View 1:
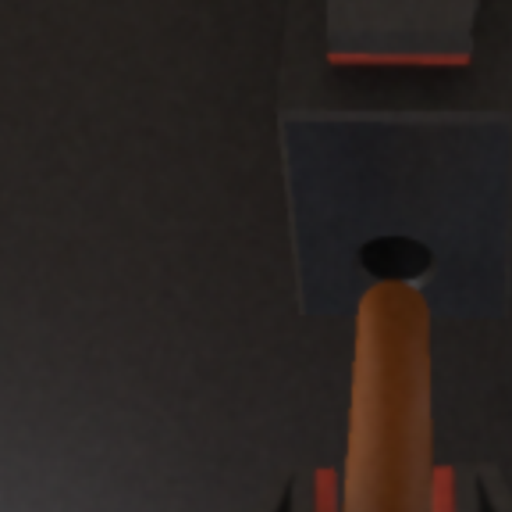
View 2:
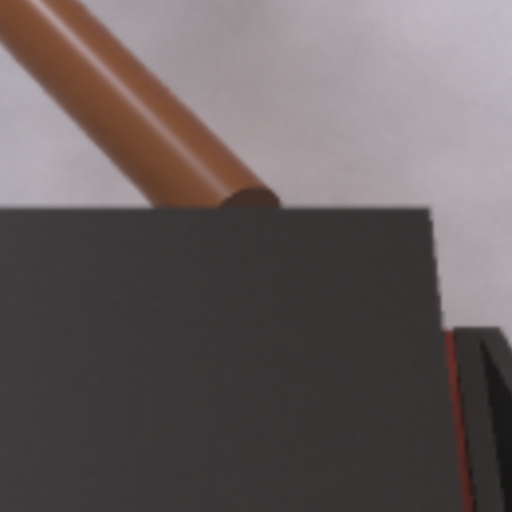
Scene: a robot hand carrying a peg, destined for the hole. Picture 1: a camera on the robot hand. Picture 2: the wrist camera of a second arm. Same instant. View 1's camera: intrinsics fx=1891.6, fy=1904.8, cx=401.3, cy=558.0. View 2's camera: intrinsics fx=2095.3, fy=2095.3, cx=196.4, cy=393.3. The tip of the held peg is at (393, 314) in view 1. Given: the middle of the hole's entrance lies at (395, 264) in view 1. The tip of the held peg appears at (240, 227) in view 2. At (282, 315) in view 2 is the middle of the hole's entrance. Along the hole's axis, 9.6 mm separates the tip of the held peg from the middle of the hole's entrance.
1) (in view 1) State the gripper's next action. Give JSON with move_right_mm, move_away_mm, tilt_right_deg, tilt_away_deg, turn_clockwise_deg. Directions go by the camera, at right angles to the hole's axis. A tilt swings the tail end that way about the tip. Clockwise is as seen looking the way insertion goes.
{"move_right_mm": -0.1, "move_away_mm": 3.0, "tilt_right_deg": -1, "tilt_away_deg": 32, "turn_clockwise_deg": 0}
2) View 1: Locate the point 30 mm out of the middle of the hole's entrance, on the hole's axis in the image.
(382, 486)
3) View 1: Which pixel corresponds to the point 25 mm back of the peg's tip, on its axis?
(391, 397)
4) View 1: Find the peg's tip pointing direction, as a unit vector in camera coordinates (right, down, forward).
[0.00, -0.43, 0.90]
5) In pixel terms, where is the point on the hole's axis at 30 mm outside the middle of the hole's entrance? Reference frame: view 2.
(273, 55)
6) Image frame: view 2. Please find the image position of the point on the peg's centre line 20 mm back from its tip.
(109, 94)
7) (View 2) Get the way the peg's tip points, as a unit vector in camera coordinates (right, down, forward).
[0.53, 0.60, -0.60]
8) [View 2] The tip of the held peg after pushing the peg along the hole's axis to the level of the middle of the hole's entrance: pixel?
(242, 318)
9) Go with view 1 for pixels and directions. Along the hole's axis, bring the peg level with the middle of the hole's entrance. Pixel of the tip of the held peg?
(397, 246)
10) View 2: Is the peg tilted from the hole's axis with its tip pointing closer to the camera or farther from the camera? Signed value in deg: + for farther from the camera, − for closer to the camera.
-2
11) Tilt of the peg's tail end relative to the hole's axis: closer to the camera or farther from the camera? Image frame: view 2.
Farther
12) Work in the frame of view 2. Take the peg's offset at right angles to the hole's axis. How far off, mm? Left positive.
3.0 mm
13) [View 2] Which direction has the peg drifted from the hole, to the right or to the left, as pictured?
It has drifted to the left.
